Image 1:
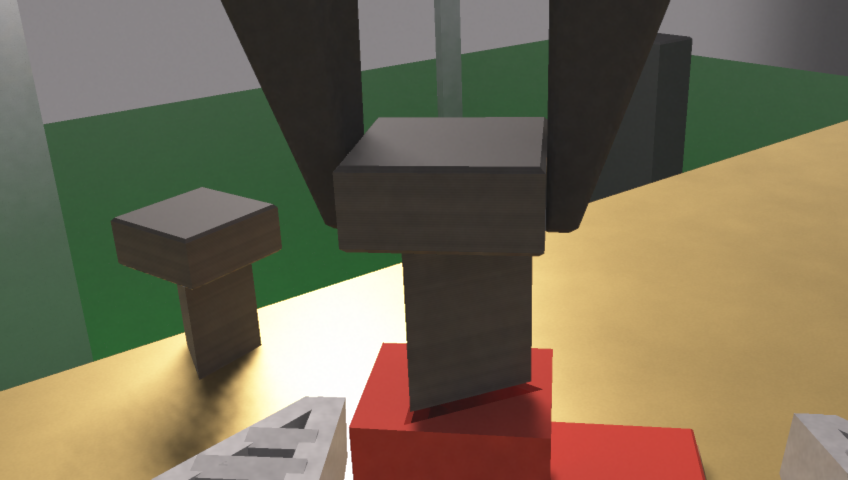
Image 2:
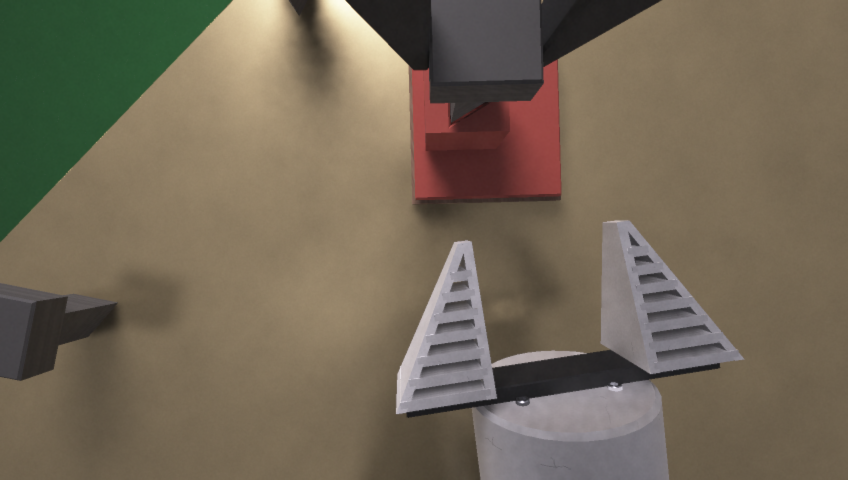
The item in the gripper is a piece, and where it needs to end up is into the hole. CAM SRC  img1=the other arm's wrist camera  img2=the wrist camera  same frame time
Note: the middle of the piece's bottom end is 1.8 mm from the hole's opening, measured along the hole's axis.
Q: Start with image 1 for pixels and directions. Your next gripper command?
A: It's lined up and straight, so slide it straight in.
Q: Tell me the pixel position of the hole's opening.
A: [457, 385]
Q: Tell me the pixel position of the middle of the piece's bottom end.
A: [457, 378]
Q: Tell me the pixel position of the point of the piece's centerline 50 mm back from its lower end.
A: [450, 152]
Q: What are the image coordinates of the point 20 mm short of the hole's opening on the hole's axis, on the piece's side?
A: [455, 301]
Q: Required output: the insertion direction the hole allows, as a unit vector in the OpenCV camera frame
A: [0.04, 0.93, 0.37]
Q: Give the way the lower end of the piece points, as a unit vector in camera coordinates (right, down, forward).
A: [0.04, 0.93, 0.37]
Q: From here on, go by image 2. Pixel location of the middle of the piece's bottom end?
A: [467, 93]
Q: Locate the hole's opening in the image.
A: [466, 94]
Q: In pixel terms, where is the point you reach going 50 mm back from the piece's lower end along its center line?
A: [484, 31]
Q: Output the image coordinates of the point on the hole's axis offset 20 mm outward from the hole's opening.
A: [472, 75]
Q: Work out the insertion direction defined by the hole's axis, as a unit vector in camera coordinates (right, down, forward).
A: [0.00, 0.00, 1.00]
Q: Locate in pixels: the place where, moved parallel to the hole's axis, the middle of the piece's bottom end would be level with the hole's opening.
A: [466, 94]
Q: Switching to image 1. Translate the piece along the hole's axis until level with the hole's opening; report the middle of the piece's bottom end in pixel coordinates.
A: [457, 385]
